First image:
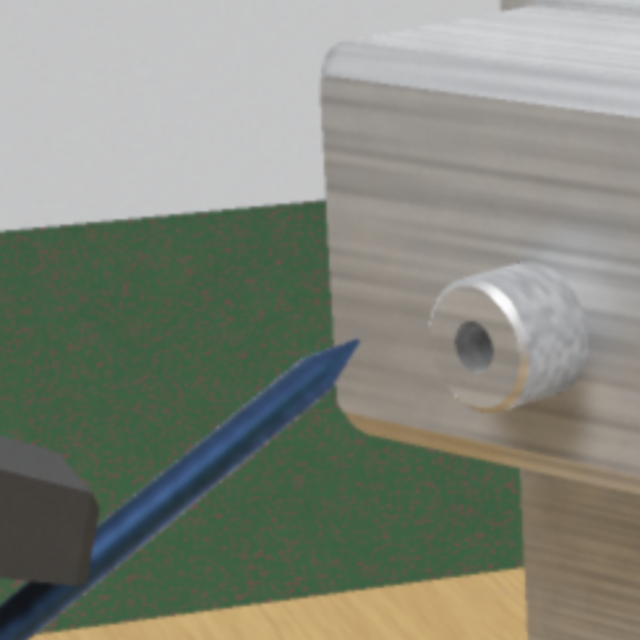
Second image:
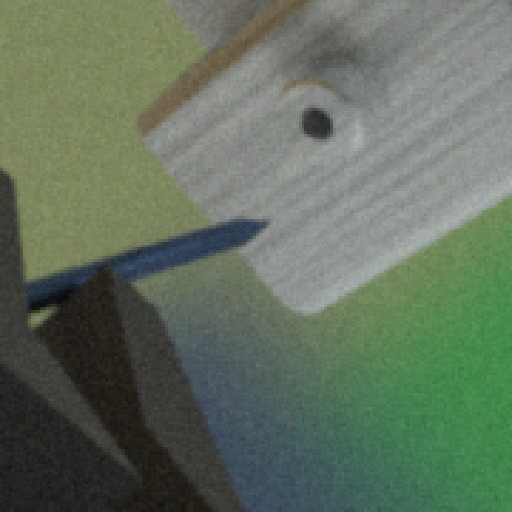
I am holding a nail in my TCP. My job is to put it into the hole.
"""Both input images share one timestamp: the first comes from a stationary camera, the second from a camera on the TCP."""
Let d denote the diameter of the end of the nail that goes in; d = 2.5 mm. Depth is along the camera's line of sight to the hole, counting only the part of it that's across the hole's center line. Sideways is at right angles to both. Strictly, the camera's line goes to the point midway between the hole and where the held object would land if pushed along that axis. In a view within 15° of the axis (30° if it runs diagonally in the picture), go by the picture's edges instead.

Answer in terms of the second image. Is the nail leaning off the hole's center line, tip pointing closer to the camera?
no

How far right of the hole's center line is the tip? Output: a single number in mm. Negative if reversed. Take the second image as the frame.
2.6

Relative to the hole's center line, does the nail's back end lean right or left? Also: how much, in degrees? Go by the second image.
left, 21 degrees

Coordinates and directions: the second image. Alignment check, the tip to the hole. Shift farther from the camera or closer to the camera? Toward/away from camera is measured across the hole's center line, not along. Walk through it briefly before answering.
The second image: tip at (268, 222), hole at (316, 123)
The first image: tip at (357, 341), hole at (474, 347)
Let g be the gap along the axis, d the offset away from the second image's camera, and s the offset to the right in the second image
s ≈ 2.6 mm
In the second image it looks 8.7 mm out along the axis: 0.63 g + 0.78 d - 0.01 s = 8.7
In the first image it looks 6.4 mm out along the axis: 0.73 g - 0.68 d - 0.12 s = 6.4
Solving: g = 11.2 mm, d = 2.1 mm
=> closer
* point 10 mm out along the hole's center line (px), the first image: (355, 381)
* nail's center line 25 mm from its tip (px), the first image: (53, 590)
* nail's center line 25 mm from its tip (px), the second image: (47, 292)
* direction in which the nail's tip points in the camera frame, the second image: [0.72, -0.22, 0.66]
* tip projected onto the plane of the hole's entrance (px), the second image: (325, 158)
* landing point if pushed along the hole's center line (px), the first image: (492, 303)

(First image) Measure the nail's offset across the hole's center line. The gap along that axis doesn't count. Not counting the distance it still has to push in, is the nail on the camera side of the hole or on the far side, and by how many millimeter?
On the camera side, 2.6 mm.

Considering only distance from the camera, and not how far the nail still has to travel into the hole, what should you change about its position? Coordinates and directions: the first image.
Move it farther from the camera

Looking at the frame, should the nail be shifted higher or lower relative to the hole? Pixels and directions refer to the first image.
Lower

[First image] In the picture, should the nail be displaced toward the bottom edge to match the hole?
Yes
